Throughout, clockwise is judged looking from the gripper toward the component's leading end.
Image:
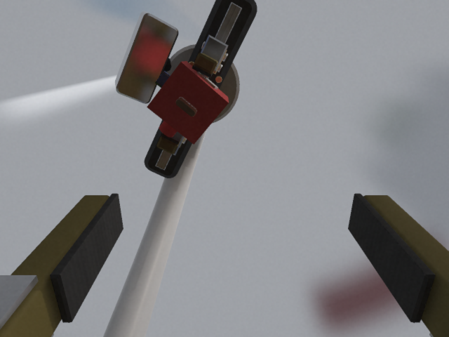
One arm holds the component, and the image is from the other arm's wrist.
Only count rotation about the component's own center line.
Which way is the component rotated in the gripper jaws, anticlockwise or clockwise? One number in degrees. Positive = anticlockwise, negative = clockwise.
13
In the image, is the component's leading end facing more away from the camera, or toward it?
toward
